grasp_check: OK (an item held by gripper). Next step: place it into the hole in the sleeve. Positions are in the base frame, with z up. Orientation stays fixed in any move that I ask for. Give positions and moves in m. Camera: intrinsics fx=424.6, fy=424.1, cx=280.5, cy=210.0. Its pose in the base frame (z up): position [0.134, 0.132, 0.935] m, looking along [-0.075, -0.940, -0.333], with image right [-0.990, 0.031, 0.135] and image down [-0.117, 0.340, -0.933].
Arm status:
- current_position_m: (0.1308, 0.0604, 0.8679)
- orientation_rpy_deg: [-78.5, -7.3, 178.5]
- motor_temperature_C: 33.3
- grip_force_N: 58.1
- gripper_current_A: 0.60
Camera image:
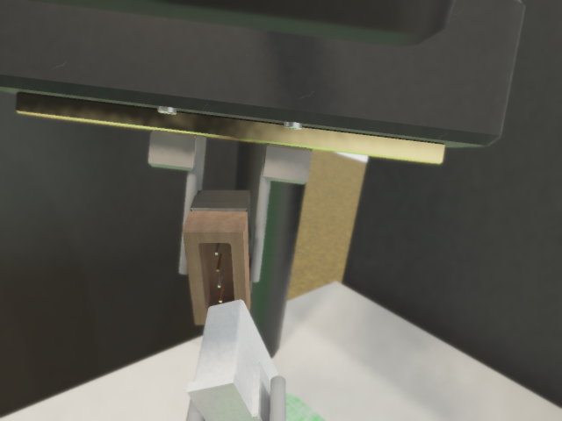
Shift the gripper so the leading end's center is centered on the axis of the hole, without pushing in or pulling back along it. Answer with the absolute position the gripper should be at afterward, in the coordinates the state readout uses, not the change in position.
(0.1400, 0.0601, 0.8666)
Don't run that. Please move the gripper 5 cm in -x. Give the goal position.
(0.0808, 0.0604, 0.8679)
